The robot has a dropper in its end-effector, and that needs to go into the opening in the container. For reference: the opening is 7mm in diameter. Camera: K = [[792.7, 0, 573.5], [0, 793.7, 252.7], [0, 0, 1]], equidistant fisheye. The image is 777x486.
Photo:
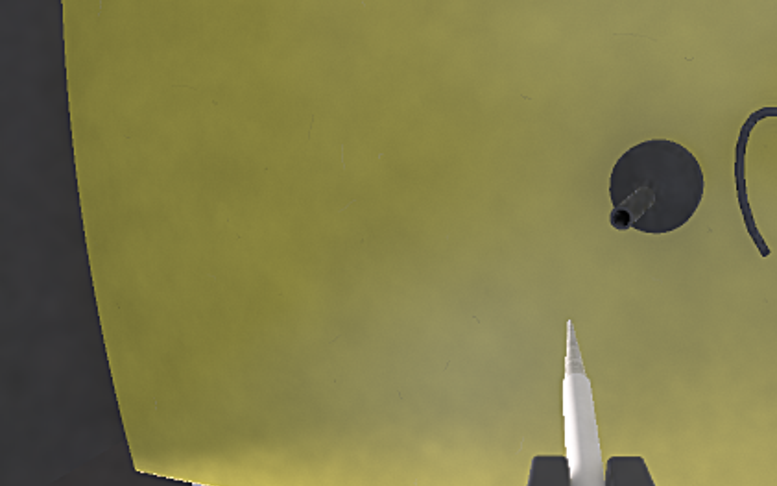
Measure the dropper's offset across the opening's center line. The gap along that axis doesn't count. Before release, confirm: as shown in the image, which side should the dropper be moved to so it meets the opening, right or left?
Right
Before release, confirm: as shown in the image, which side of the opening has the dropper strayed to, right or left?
Left
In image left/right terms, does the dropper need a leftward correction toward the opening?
No
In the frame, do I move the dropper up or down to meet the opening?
up
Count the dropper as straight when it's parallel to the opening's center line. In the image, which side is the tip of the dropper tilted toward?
Left
